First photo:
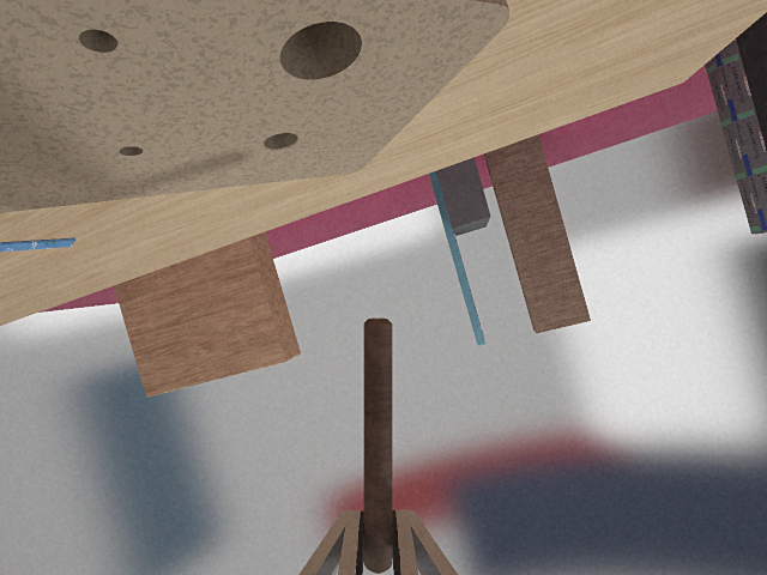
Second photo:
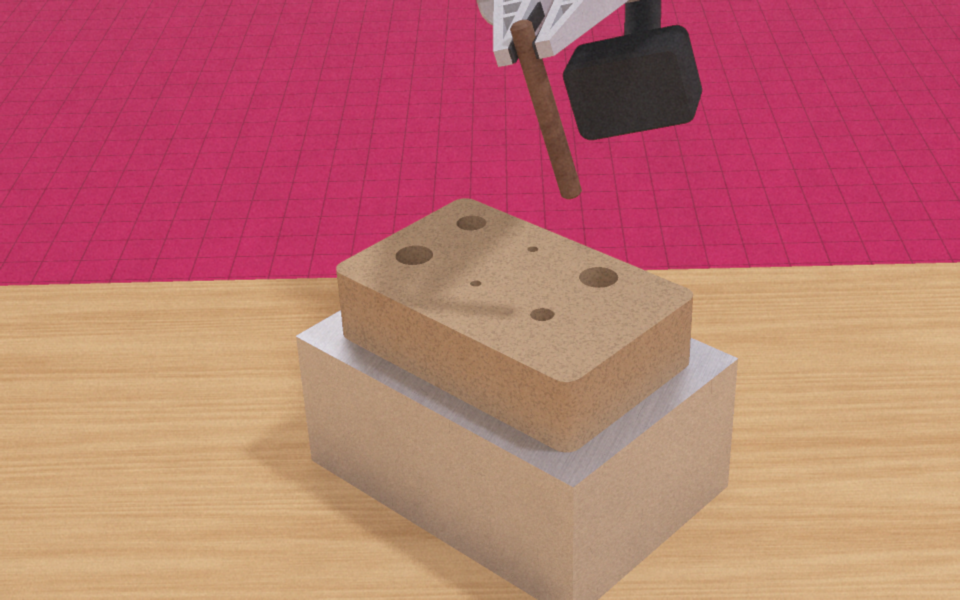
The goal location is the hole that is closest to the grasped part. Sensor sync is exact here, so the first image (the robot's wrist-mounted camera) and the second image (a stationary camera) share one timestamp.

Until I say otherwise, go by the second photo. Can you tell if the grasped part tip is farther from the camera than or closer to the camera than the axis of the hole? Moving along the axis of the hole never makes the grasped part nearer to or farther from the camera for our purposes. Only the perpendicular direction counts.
closer
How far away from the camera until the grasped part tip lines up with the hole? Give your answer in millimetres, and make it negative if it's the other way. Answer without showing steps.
2.3
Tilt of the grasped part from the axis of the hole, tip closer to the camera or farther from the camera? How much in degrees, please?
closer, 4 degrees
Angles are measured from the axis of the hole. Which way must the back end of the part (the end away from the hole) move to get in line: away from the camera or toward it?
Toward it
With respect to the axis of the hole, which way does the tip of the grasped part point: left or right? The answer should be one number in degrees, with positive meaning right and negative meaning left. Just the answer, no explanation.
15
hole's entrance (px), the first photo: (281, 142)
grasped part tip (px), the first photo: (377, 318)
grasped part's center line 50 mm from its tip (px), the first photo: (378, 539)
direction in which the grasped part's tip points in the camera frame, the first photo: [0.00, -1.00, 0.00]
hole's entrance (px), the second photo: (542, 314)
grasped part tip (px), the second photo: (572, 195)
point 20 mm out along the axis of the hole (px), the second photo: (541, 260)
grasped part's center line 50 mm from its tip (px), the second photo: (525, 42)
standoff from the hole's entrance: 44.2 mm
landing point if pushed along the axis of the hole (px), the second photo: (572, 317)
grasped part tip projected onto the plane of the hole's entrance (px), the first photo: (323, 130)
